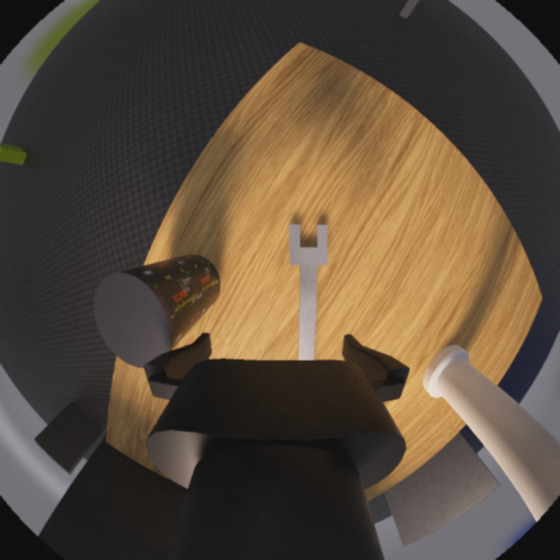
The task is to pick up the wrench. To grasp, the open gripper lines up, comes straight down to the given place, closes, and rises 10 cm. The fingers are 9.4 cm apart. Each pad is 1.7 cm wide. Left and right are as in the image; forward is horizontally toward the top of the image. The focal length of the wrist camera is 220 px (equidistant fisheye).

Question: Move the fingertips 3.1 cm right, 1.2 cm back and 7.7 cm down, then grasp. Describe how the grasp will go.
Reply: The fingers miss it, and close on air.
